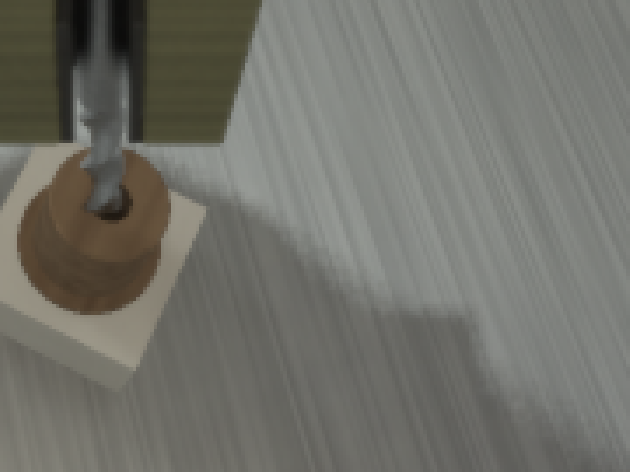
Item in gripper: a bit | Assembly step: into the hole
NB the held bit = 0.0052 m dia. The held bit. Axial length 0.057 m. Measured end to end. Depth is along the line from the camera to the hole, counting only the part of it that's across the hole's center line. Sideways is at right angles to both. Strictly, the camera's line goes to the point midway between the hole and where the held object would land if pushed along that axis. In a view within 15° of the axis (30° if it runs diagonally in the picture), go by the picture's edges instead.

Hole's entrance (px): (111, 201)
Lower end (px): (102, 205)
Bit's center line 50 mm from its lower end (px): (101, 5)
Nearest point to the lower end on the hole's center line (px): (115, 192)
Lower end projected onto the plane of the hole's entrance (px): (98, 214)
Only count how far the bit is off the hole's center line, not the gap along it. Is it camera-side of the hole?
Yes.
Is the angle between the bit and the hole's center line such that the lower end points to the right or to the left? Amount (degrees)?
Right, 9.7 degrees
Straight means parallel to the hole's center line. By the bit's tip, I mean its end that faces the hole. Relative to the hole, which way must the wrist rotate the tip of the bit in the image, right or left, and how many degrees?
Left, 9.7 degrees
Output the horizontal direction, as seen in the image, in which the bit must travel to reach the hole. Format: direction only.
right
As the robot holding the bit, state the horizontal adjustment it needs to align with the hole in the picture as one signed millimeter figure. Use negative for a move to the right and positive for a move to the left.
-0.7 mm
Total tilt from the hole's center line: 10.5 degrees
